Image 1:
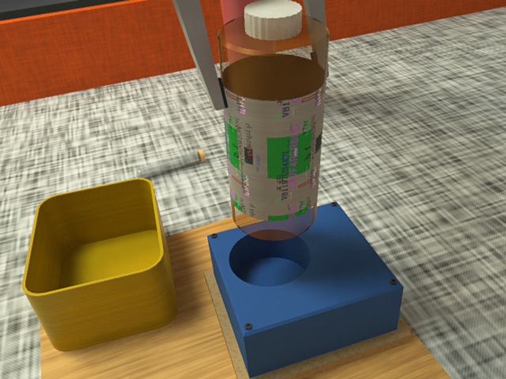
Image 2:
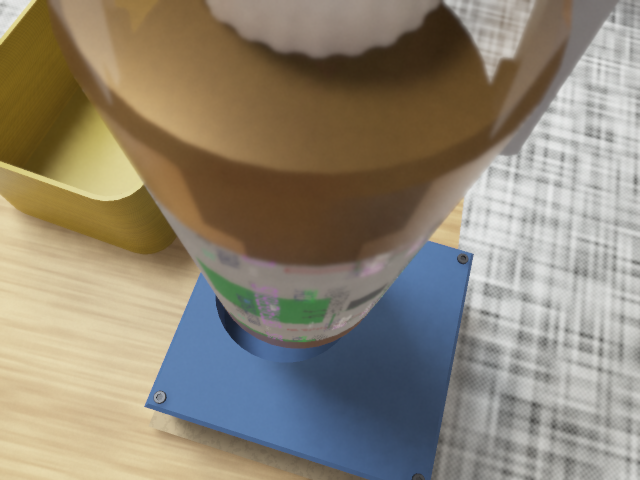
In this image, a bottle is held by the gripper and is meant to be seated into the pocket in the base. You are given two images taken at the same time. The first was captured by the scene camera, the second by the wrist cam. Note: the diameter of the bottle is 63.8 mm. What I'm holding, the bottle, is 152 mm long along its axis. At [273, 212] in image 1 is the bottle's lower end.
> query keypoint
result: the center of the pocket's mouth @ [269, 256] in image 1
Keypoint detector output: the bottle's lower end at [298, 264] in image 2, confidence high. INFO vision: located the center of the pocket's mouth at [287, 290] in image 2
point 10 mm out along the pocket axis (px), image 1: [268, 246]
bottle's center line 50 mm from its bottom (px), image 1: [273, 158]
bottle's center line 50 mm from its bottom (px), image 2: [301, 217]
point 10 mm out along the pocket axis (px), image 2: [287, 283]
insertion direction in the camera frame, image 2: [-0.06, 0.38, 0.92]
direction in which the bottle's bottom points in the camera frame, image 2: [-0.07, 0.31, 0.95]
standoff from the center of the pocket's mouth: 45.5 mm
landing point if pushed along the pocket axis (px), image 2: [297, 298]
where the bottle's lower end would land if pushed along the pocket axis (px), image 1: [276, 255]
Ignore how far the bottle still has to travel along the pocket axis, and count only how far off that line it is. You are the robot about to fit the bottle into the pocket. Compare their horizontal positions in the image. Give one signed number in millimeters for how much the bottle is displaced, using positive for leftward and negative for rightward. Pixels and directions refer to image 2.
-4.7 mm
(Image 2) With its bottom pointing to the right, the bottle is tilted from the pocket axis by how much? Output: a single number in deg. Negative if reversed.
0
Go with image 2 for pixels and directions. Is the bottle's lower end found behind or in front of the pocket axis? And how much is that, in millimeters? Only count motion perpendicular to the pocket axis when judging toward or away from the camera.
in front, 3.8 mm
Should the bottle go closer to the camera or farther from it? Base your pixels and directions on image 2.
Farther
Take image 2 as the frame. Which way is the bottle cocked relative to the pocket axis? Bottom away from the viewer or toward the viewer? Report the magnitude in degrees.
away, 4°
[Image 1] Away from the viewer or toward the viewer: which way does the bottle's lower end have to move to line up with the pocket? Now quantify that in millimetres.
away, 0.5 mm
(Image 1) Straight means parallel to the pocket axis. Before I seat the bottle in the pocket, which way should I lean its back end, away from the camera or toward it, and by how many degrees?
Away from the camera, by 4 degrees.
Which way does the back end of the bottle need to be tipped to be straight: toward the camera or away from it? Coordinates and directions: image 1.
The back end needs to be tipped away from the camera.
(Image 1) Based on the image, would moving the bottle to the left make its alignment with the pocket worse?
No
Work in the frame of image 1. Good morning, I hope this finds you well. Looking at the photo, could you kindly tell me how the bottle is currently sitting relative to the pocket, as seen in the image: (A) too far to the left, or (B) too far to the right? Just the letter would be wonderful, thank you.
B
